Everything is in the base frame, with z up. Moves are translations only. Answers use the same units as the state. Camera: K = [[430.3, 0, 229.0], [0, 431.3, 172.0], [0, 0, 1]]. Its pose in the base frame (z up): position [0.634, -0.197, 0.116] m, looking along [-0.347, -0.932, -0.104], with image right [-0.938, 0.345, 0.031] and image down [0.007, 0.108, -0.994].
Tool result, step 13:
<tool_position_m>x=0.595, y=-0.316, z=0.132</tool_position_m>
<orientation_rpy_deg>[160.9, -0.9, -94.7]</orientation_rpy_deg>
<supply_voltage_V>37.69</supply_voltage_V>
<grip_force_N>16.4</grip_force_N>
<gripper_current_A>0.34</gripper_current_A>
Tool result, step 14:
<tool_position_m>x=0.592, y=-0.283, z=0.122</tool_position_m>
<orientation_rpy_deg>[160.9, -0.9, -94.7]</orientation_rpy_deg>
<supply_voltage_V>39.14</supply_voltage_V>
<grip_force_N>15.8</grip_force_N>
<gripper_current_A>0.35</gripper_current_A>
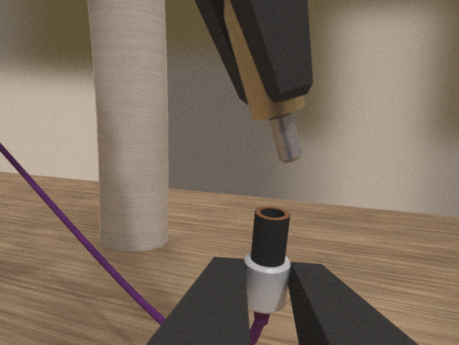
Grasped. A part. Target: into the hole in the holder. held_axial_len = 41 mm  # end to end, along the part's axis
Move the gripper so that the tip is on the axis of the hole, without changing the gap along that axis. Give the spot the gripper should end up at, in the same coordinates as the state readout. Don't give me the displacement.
x=0.595, y=-0.284, z=0.122

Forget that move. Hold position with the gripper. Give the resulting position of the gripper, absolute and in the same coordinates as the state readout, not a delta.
x=0.592, y=-0.283, z=0.122

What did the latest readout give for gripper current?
0.35 A
